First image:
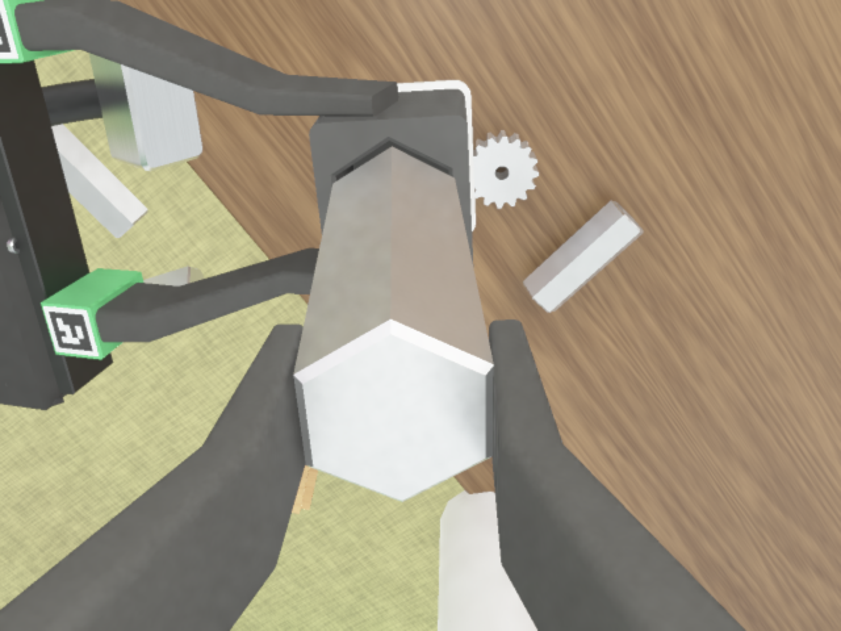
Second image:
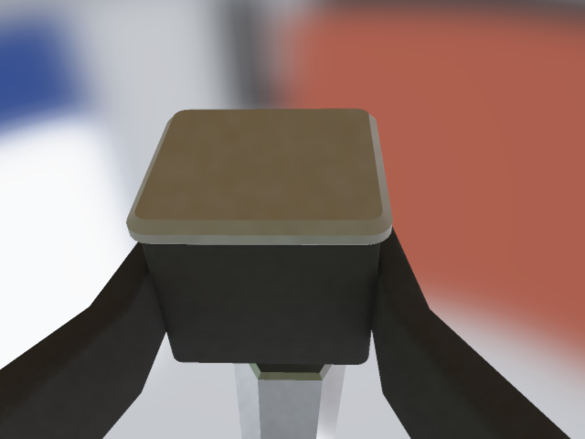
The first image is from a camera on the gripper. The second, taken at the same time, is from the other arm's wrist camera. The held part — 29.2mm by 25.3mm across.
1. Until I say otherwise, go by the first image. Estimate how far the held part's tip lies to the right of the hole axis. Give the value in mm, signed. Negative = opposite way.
0.6

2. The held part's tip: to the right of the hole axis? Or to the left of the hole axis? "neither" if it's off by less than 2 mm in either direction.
neither

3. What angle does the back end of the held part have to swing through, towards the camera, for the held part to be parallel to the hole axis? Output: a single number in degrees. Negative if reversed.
1.6

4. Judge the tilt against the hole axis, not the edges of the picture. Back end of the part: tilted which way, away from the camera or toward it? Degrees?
Away from the camera, 1.6°

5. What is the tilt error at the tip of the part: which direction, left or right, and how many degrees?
Left, 4.1°

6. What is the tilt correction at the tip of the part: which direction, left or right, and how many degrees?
Right, 4.1°

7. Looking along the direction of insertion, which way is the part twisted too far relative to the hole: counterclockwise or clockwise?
clockwise

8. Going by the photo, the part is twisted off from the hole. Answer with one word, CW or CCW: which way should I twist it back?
CCW

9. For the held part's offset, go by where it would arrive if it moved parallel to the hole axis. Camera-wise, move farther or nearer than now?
Farther
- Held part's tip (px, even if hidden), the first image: [395, 211]
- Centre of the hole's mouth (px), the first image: [394, 205]
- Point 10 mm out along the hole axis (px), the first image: [391, 219]
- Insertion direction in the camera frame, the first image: [0.03, -0.43, 0.90]
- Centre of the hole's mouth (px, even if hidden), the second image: [274, 296]
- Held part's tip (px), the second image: [290, 329]
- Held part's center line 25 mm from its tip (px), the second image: [289, 383]
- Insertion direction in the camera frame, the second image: [-0.03, -0.77, -0.63]
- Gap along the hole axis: 13.6 mm
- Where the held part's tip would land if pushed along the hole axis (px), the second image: [288, 291]
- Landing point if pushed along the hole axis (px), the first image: [399, 192]

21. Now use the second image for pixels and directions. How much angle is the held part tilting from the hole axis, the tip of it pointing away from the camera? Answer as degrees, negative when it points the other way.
-3.8

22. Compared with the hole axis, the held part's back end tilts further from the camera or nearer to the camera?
Further
